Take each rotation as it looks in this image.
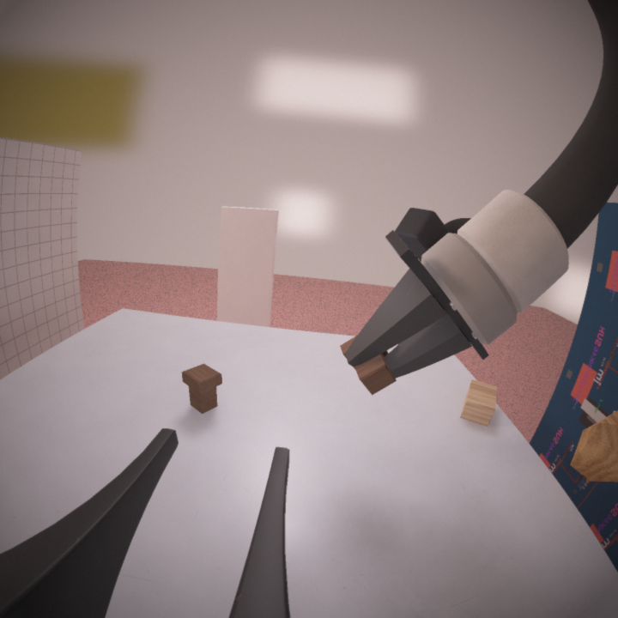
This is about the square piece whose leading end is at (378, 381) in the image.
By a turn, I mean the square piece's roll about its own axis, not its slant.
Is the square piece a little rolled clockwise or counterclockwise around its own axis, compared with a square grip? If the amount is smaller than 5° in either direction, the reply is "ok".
clockwise

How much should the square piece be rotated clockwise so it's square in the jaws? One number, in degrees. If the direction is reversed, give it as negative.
-13
